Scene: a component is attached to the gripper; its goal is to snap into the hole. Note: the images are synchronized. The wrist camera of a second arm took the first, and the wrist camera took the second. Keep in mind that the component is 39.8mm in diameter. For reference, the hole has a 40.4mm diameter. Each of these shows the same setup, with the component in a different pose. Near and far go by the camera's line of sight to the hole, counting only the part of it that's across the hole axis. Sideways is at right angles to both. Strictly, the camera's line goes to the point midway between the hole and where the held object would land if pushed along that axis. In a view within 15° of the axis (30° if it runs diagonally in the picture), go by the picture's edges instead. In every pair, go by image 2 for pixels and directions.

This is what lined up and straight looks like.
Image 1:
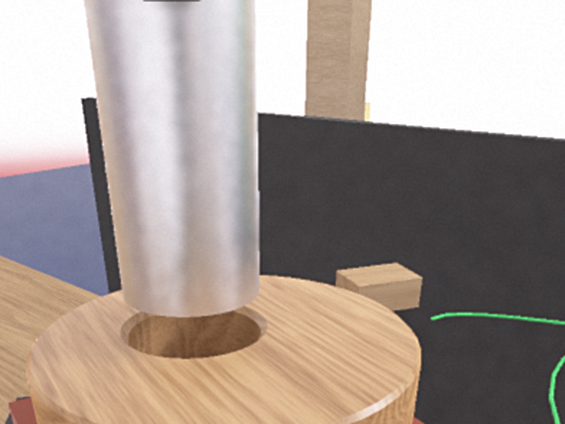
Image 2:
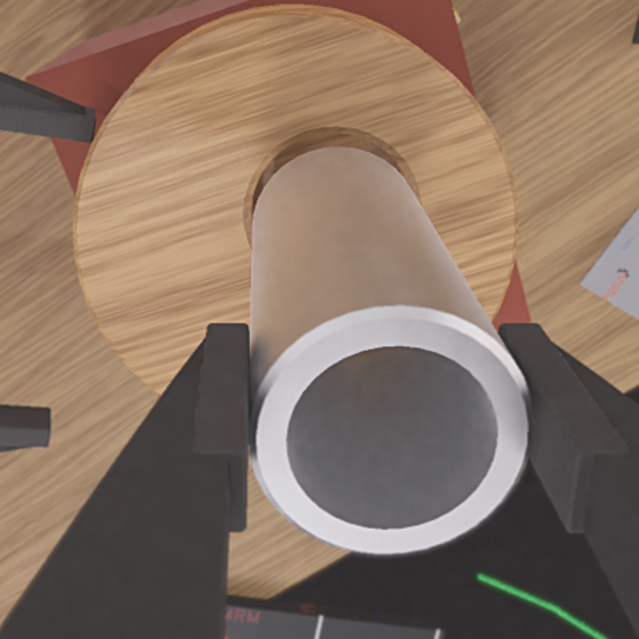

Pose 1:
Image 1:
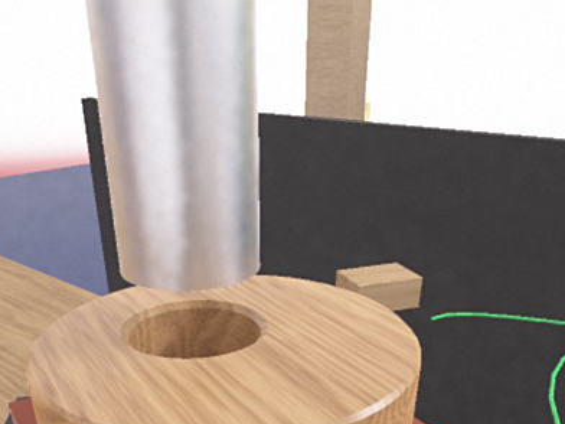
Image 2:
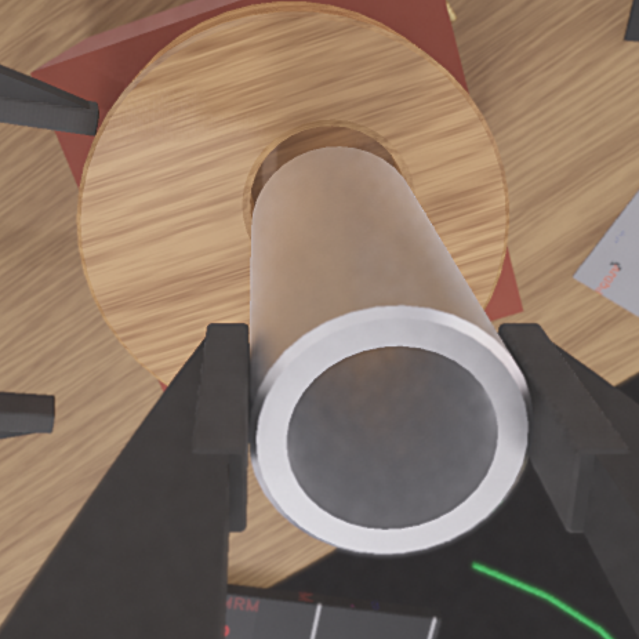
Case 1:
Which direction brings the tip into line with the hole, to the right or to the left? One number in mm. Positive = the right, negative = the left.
-0.1

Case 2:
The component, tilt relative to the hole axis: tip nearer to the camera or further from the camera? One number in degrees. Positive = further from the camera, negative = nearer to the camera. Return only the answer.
0
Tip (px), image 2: (335, 228)
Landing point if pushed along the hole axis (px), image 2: (329, 206)
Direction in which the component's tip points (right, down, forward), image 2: [0.00, -0.34, 0.94]

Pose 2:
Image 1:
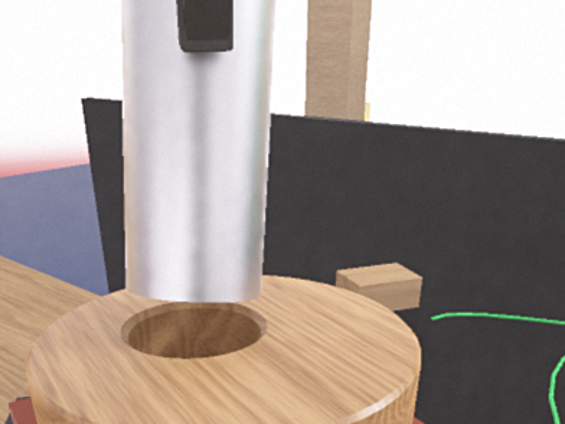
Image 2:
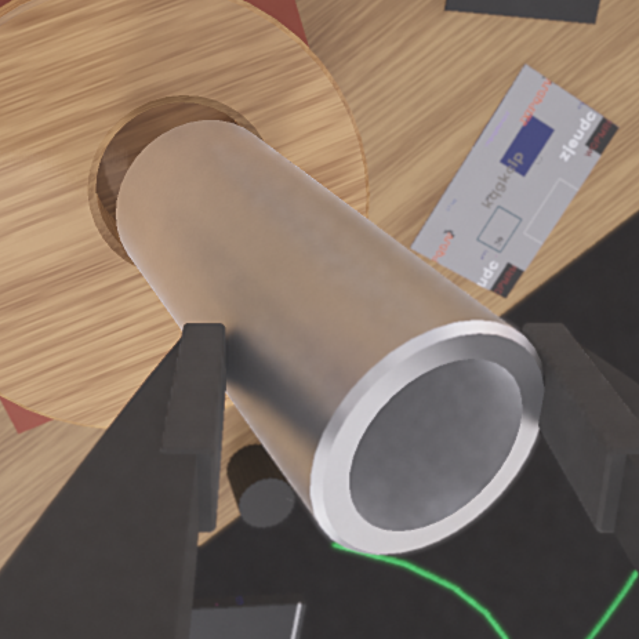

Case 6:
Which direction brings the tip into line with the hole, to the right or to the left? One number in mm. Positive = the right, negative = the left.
-1.8

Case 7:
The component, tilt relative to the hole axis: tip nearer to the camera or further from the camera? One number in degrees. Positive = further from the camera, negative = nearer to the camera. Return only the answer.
-11
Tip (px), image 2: (201, 204)
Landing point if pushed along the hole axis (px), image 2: (193, 192)
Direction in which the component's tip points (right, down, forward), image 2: [-0.42, -0.41, 0.81]

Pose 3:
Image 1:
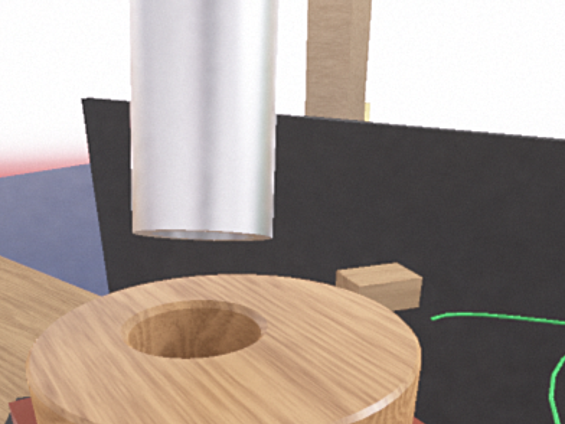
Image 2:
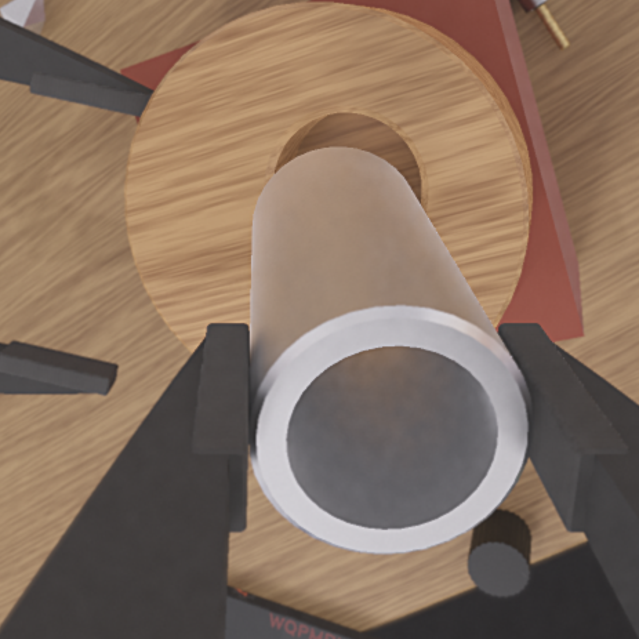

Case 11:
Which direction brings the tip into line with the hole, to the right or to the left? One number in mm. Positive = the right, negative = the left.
-4.2

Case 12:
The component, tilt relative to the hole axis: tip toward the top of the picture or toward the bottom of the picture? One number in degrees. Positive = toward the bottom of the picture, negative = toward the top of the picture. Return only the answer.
-6
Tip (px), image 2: (336, 228)
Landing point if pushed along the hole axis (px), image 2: (359, 208)
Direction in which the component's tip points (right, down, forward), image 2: [0.00, -0.34, 0.94]
